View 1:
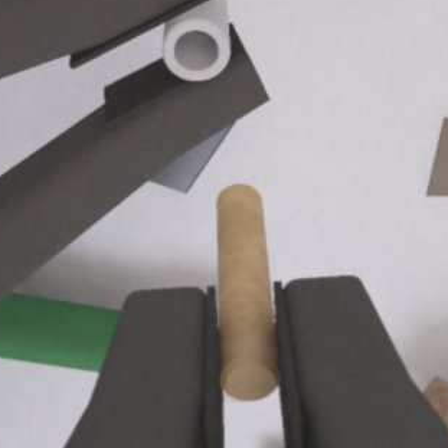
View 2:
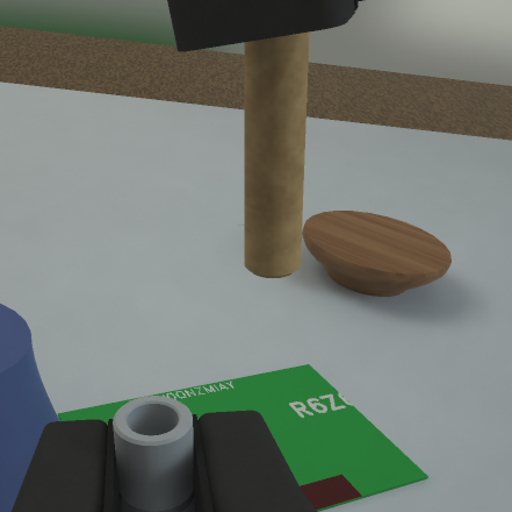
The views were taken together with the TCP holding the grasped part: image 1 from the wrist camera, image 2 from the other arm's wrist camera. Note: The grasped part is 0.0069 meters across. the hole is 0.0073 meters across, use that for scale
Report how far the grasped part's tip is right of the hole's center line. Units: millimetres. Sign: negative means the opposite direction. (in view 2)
15.9
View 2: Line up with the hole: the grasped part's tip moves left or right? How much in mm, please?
Left, 15.9 mm
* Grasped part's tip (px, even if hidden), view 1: (239, 200)
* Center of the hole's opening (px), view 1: (196, 51)
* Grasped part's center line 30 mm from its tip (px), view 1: (247, 335)
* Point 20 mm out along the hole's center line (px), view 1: (195, 108)
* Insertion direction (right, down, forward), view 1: [-0.07, -0.46, 0.88]
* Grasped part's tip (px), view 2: (272, 268)
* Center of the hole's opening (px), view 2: (152, 417)
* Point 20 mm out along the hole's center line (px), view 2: (145, 289)
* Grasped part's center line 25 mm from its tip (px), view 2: (276, 62)
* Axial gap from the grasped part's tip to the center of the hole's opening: 22.2 mm
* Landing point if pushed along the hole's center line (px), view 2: (268, 414)
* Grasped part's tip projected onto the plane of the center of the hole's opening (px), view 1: (234, 129)
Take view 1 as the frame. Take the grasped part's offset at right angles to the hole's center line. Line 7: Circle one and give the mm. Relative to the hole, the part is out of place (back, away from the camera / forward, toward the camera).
Back, away from the camera, 14.8 mm
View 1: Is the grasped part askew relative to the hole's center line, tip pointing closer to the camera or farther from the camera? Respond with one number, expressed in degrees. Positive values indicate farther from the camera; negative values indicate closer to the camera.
0
